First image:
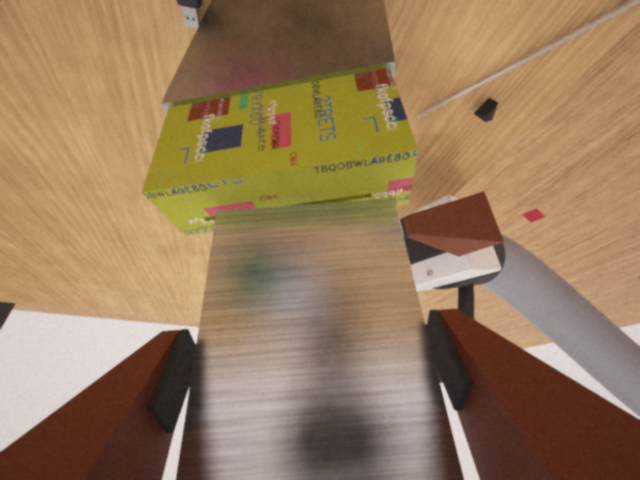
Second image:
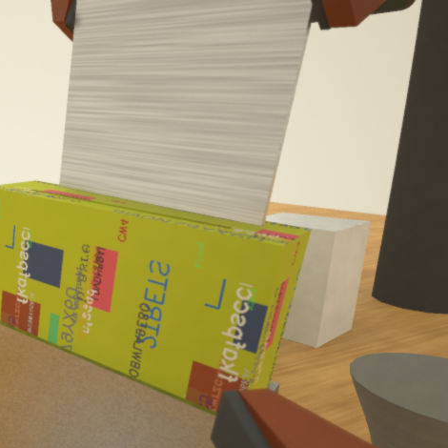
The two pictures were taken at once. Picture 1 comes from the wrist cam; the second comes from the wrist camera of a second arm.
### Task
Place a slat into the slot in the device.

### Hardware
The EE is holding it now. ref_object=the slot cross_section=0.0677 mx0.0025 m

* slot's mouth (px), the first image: (286, 207)
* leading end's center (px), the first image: (305, 205)
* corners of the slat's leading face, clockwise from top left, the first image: (218, 210), (391, 197), (390, 201), (220, 213)
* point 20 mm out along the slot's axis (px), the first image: (286, 251)
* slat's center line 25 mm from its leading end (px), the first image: (307, 264)
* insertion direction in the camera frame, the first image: [-0.07, -0.85, 0.52]
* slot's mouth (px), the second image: (117, 206)
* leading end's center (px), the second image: (146, 203)
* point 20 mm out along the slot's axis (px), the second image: (126, 139)
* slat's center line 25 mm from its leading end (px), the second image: (159, 115)
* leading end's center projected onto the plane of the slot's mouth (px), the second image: (144, 210)
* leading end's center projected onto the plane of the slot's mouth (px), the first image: (304, 201)
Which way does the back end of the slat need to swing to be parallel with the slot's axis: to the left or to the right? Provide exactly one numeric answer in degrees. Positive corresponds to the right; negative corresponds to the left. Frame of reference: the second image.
0
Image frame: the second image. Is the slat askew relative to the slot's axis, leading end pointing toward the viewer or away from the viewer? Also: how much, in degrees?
0 degrees
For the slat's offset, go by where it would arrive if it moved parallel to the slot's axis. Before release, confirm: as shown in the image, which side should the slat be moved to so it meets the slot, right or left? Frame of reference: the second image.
Left
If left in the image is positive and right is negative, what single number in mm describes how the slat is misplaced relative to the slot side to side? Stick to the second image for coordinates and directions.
-8.1 mm
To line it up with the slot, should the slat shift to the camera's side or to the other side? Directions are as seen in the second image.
the other side
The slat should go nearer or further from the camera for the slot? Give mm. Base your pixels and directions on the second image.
Further, 1.6 mm.
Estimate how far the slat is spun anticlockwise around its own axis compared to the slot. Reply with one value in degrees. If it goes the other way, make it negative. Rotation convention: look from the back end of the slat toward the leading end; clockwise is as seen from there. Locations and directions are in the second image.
-6
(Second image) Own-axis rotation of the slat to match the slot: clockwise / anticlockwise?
anticlockwise
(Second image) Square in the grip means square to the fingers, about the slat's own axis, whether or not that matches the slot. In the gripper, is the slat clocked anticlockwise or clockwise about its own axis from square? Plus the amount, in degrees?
0 degrees
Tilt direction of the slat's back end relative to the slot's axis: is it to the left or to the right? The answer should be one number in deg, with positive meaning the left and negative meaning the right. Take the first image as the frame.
0
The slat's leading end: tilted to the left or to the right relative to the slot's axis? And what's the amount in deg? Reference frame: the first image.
0 degrees
